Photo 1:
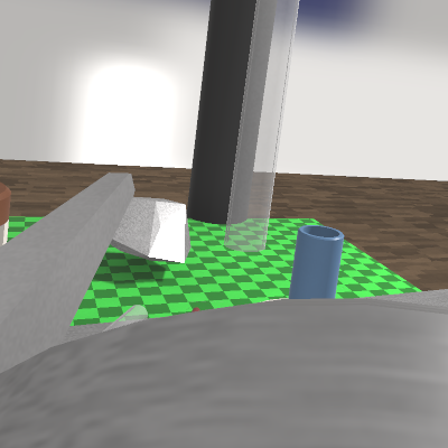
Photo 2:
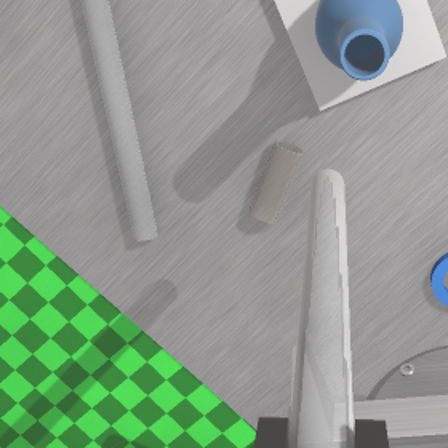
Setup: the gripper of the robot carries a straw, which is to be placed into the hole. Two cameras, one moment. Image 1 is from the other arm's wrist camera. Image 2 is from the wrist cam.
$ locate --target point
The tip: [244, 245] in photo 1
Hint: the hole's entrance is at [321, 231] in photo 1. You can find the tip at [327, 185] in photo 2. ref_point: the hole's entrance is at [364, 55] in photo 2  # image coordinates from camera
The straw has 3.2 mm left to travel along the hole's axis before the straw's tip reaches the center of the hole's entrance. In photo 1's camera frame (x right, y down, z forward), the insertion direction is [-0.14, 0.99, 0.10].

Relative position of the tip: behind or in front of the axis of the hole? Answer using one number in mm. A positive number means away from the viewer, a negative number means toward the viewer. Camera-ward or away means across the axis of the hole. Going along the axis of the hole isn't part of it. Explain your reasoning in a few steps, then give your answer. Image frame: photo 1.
Tip at [244, 245], hole at [321, 231]
Gap along the axis ≈ 3.2 mm
Pushed straight in, it lands at [243, 258]
Its miss has a component of 35.7 px toward the viewer
Scale that way ≈ 1.1 px/mm
Offset = 35.7 / 1.1 = 32.5 mm
Answer: -32.5
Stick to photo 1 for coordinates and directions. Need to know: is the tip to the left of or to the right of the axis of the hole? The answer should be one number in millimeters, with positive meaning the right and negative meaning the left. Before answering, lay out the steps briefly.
Tip at [244, 245], hole at [321, 231]
Gap along the axis ≈ 3.2 mm
Pushed straight in, it lands at [243, 258]
Its miss has a component of 73.0 px to the left
Scale that way ≈ 3.66 px/mm
Offset = 73.0 / 3.66 = 19.9 mm
Answer: -19.9
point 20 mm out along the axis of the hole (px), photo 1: [330, 167]
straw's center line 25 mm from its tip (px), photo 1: [258, 144]
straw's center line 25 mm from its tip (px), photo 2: [327, 209]
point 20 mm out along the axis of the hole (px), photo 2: [366, 67]
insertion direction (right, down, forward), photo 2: [0.06, -0.43, 0.90]
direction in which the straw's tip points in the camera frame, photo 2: [0.06, -0.41, 0.91]
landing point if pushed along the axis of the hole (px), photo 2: [327, 182]
